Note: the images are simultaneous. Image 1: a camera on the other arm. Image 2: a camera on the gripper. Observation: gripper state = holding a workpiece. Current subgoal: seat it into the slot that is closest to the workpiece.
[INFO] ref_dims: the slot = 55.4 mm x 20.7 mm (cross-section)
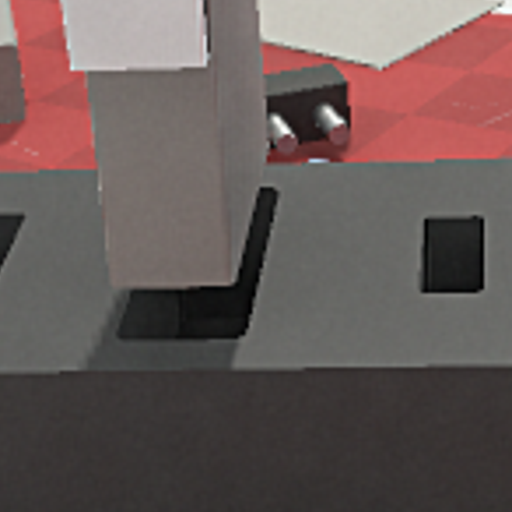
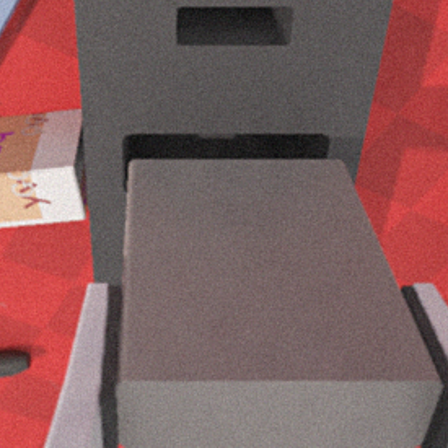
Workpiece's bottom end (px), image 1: [195, 210]
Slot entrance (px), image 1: [203, 258]
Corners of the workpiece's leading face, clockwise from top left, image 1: [162, 145], [270, 142], [234, 286], [108, 288]
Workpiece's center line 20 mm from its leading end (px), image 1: [184, 97]
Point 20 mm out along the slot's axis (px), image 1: [192, 148]
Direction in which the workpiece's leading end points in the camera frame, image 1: [0.07, 0.91, 0.40]
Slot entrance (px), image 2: [224, 165]
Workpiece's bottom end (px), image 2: [234, 189]
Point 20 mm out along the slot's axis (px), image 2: [232, 217]
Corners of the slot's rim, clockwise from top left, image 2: [121, 133], [331, 133], [320, 194], [123, 194]
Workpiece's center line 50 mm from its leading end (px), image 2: [267, 372]
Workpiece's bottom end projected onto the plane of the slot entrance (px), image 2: [230, 165]
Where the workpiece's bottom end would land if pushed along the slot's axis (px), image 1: [200, 263]
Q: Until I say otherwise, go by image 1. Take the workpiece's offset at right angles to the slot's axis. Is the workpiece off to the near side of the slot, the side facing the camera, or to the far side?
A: near
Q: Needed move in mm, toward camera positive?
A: -1.6 mm
